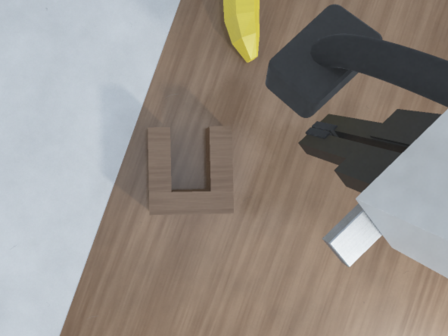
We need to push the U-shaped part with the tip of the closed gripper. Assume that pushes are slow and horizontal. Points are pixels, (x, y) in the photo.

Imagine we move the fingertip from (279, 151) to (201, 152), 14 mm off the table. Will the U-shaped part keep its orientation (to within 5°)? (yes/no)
no
